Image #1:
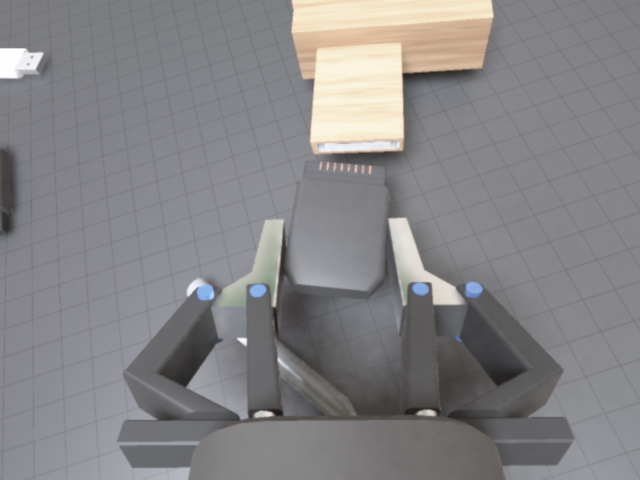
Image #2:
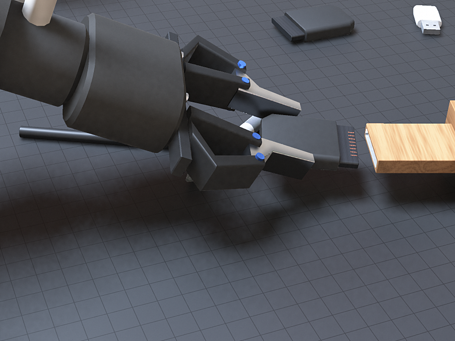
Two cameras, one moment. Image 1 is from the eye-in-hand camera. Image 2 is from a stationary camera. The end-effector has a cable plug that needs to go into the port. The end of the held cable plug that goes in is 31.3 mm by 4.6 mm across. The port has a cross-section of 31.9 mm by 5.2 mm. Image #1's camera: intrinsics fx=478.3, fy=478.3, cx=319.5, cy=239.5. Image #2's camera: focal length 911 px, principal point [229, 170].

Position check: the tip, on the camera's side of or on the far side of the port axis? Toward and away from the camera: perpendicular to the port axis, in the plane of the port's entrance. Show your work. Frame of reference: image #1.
Image #1: tip at [345, 166], port at [357, 146]
Image #2: tip at [355, 147], port at [370, 147]
Let g be the gap along the axis, d the offset away from image #1's camera, and s the offset to the right in image #1
s ≈ -4.2 mm
In image #1 it looks 7.8 mm out along the axis: 0.81 g + 0.59 d + 0.01 s = 7.8
In image #2 it looks -0.2 mm across the axis (down is positive): 0.76 d + 0.65 s = -0.2
Solving: g = 7.3 mm, d = 3.3 mm
Answer: far side
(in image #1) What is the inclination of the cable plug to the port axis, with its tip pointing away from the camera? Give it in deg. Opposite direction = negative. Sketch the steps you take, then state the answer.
If it were straight, the cable plug would be seen about 57° from end-on
It's seen about 52° from end-on
Its rear end leans 57 - 52 = 5° towards the camera, so its tip points away from the camera
Answer: 5
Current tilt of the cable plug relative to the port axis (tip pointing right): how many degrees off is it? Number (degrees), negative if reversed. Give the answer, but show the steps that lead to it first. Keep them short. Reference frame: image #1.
Tip at [345, 166]
50 mm back along its center line: [332, 285]
If it were straight, that would be at [341, 290]
The difference has a component of 8.6 px left
At about 2.95 px/mm, that's 8.6 / 2.95 = 2.9 mm
Its rear end leans asin(2.9 / 50) = 3° that way, so its tip points right
Answer: 3
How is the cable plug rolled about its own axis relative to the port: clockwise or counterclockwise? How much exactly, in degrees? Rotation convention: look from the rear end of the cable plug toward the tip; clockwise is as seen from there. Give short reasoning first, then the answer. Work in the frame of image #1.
Across its tip, its midline runs from [305, 163] to [386, 170]
Matched to the port, that would run from [305, 166] to [386, 167]
So it's rolled about 7° clockwise
Answer: clockwise, 7°
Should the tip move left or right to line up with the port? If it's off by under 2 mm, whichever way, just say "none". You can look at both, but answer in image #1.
right
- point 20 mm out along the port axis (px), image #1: [355, 191]
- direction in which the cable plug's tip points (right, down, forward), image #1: [0.11, -0.87, 0.48]
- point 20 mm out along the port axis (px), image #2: [334, 147]
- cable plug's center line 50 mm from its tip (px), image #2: [265, 138]
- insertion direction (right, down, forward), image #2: [1.00, 0.00, 0.07]
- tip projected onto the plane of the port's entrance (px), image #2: [368, 147]
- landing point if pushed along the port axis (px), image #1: [346, 151]
